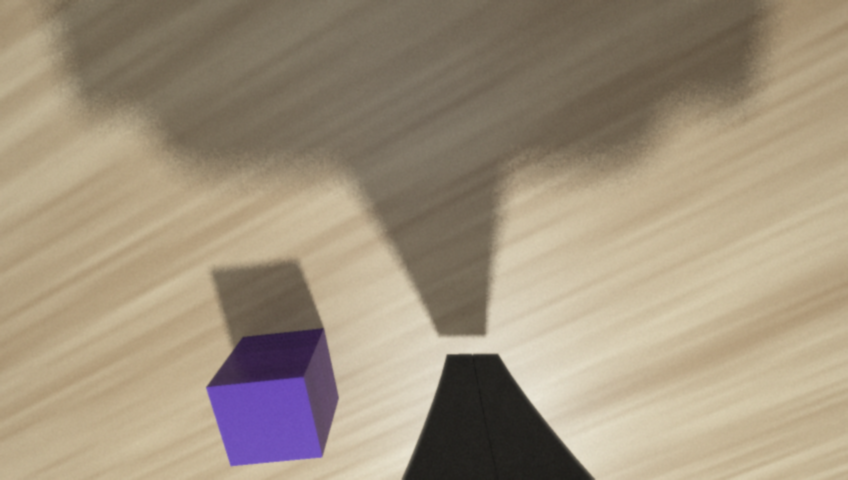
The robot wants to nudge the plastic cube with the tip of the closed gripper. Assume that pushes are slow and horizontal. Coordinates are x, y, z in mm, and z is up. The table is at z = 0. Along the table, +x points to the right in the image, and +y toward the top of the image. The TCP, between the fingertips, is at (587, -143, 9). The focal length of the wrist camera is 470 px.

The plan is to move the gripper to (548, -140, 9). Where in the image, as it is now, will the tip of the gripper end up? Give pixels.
(306, 358)

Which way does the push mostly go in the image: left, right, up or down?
left

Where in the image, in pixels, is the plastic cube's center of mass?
(280, 393)

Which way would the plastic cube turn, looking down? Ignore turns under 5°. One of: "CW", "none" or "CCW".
CCW
